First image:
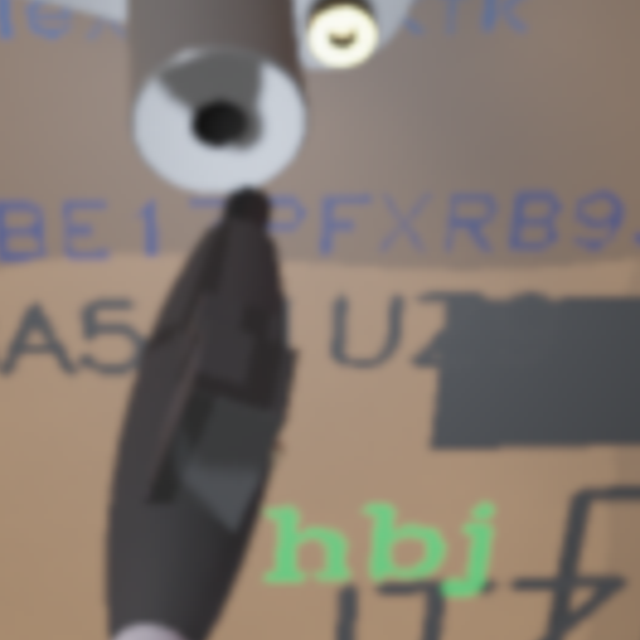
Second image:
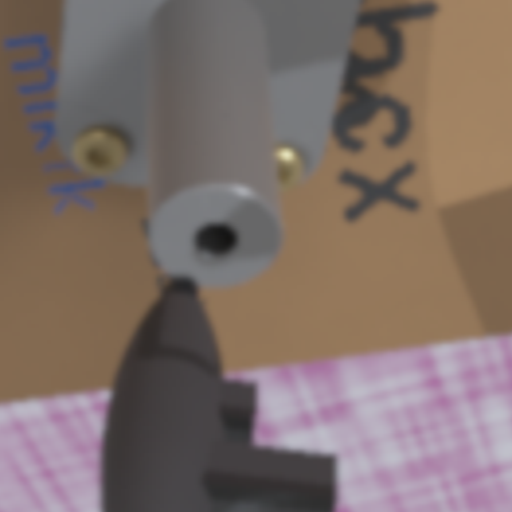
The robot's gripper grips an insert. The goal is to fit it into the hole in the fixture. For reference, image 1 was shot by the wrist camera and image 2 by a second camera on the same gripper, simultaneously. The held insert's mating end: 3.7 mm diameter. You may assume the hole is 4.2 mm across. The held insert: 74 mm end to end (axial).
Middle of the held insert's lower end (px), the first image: [249, 203]
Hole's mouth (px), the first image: [219, 125]
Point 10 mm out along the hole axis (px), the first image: [225, 209]
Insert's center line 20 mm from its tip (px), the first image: [208, 394]
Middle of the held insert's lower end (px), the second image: [181, 290]
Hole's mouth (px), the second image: [216, 239]
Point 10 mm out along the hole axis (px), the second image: [219, 308]
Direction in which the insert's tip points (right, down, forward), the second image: [0.02, -0.61, 0.79]
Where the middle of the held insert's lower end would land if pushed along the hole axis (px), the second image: [180, 260]
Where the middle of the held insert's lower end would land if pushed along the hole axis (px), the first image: [245, 166]
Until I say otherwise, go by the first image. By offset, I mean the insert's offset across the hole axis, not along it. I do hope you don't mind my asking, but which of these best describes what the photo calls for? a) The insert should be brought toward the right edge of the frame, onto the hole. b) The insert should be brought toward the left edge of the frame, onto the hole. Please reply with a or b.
b
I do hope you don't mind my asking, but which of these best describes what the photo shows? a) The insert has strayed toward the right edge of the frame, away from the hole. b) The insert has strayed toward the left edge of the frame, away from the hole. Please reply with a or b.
a
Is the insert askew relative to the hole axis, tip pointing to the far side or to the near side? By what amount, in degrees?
2° to the near side
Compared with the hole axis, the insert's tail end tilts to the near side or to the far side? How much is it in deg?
2° to the far side
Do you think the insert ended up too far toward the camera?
No
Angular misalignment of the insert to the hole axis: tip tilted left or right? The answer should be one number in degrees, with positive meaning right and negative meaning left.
+11
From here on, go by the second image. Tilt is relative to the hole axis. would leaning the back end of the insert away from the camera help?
yes
